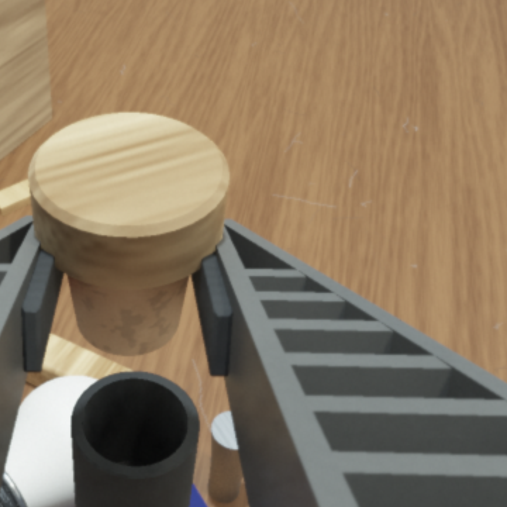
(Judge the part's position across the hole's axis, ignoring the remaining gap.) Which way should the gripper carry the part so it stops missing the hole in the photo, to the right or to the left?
It should carry it to the right.

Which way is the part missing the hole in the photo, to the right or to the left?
It's missing it to the left.
